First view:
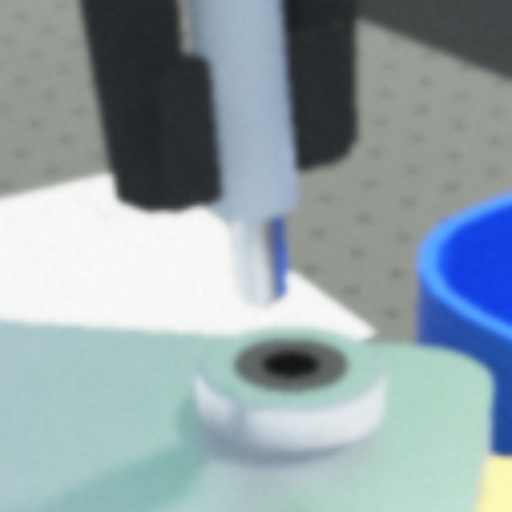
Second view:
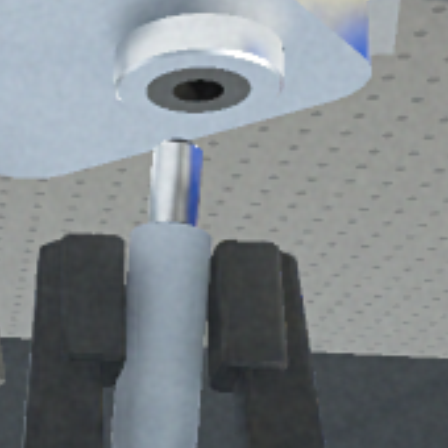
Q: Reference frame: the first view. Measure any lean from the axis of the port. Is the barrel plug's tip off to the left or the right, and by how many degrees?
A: The right, 5°
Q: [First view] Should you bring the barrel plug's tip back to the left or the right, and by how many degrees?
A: The left, 5°
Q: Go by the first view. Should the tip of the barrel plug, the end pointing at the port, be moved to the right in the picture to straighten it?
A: No
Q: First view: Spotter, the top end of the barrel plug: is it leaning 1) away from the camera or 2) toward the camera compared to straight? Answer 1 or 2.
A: 2
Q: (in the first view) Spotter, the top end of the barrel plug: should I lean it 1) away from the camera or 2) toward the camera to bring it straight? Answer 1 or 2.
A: 1
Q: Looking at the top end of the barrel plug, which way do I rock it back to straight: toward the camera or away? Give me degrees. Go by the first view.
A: Away from the camera, 2°
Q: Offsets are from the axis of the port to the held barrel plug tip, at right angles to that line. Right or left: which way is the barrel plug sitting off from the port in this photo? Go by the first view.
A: left
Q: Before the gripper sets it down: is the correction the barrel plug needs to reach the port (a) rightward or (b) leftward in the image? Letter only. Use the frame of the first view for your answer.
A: a
